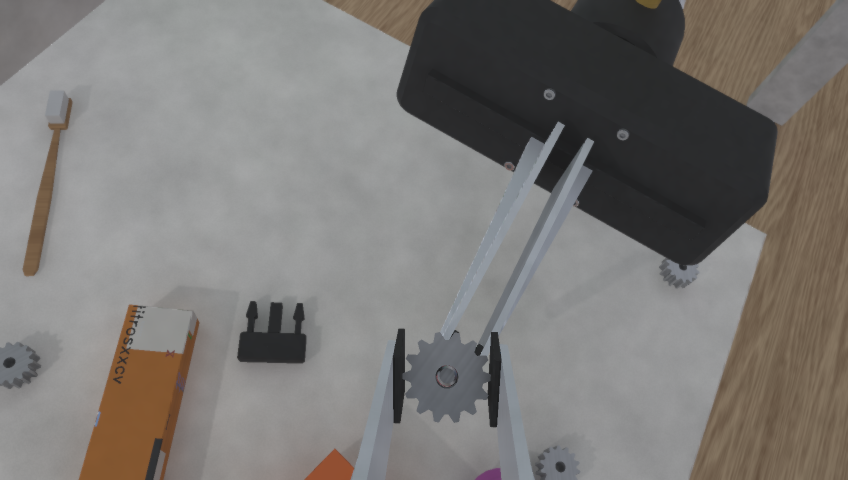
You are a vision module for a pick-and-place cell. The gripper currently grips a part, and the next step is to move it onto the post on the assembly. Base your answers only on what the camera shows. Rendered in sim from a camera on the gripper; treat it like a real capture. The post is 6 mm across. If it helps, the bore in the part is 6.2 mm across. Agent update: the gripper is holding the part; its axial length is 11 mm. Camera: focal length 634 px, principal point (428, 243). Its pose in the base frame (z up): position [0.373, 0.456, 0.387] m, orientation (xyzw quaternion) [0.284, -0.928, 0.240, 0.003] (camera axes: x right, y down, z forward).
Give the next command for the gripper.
It's lined up and straight, so push it straight on.
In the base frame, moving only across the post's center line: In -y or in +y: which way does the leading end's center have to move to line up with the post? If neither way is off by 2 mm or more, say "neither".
neither
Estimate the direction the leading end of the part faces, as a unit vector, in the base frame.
[0.01, -0.33, -0.95]
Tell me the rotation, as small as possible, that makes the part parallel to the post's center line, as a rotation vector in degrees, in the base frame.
[1, 0, 0]
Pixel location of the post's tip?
(447, 375)
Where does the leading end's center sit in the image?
(446, 375)
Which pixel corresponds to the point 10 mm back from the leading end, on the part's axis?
(446, 376)
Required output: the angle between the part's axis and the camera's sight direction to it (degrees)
1.4
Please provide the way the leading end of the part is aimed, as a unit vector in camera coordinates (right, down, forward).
[0.03, 0.18, 0.98]
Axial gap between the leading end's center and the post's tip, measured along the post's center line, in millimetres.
Unclear when looking along the axis: about 0 to 16 mm. A side view would settle it.
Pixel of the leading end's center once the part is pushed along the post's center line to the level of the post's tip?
(446, 375)
